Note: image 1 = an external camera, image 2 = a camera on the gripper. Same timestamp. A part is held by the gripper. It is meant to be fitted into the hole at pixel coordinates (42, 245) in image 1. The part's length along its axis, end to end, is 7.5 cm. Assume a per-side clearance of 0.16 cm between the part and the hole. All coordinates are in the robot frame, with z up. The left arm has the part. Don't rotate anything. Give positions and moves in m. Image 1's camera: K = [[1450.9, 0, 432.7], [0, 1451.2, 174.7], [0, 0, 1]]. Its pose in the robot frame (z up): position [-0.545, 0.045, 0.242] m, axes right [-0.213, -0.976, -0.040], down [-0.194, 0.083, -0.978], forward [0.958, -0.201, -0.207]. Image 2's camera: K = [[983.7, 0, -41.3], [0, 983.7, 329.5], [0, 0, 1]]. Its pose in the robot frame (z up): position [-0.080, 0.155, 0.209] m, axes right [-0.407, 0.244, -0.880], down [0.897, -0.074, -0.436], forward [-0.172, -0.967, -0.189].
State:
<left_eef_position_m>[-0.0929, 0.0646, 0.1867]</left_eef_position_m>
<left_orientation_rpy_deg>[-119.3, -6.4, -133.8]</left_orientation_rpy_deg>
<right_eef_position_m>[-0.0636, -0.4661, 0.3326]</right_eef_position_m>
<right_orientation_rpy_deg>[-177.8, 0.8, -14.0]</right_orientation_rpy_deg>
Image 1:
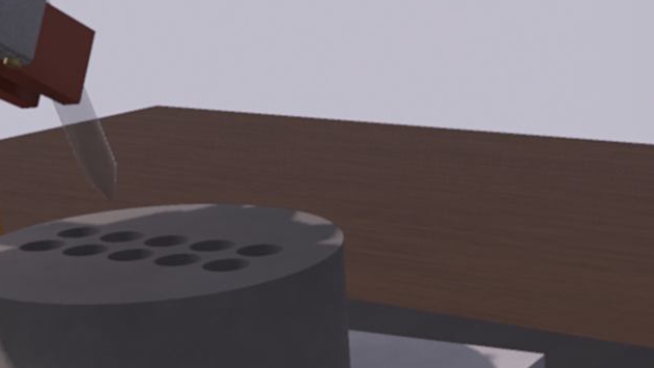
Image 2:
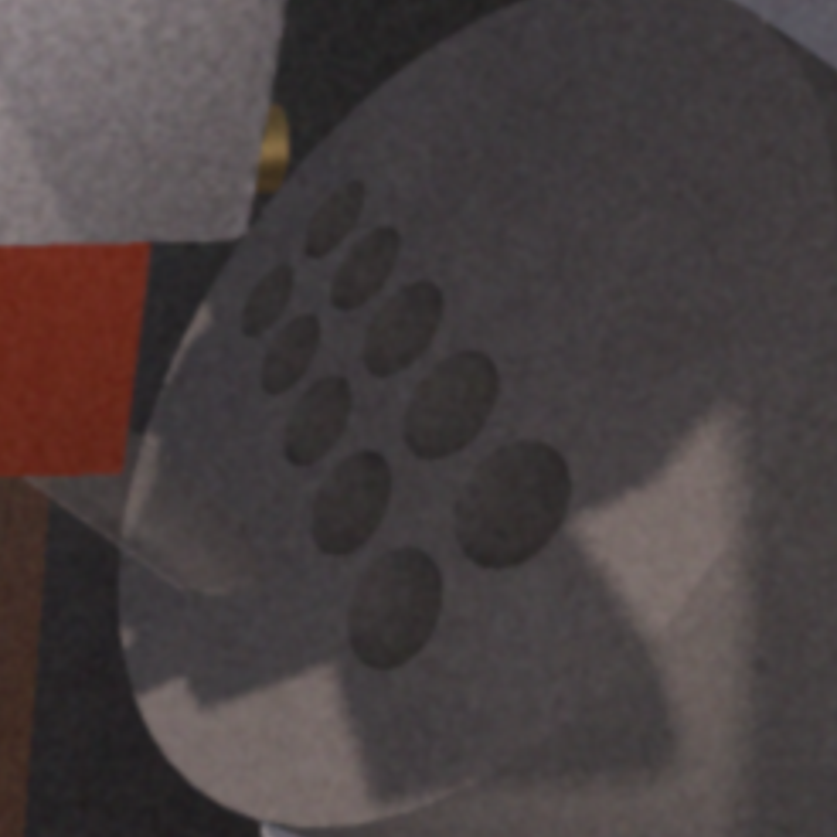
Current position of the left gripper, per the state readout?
[-0.0929, 0.0646, 0.1867]
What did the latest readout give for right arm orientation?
[-177.8, 0.8, -14.0]
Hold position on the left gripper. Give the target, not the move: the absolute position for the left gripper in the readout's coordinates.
[-0.0929, 0.0646, 0.1867]
